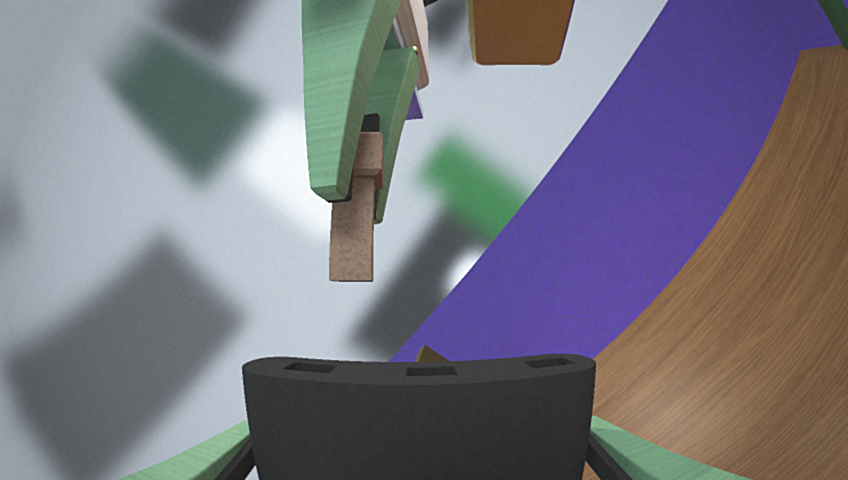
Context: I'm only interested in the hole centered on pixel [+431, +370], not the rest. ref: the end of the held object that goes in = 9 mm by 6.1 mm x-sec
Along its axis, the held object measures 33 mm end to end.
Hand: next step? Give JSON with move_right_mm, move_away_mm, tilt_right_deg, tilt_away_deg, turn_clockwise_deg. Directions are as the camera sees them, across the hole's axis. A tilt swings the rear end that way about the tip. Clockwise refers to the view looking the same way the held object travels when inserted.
{"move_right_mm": 16.6, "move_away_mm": -4.0, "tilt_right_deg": 0, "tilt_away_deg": 0, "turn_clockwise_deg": 5}
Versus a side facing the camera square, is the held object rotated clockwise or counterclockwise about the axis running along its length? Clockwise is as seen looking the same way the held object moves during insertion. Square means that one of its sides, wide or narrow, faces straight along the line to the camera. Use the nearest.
clockwise
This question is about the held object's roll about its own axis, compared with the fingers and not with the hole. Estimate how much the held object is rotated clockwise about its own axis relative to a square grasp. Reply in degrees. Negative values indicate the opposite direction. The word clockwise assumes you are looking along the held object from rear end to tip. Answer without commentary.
-14.7
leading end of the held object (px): (351, 281)
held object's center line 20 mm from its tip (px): (354, 192)
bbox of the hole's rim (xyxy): [406, 365, 458, 375]
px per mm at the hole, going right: 4.8
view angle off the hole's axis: 75.4°
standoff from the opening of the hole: 19 mm
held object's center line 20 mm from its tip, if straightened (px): (354, 192)
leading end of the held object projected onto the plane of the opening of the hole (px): (353, 367)
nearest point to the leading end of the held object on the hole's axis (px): (430, 280)
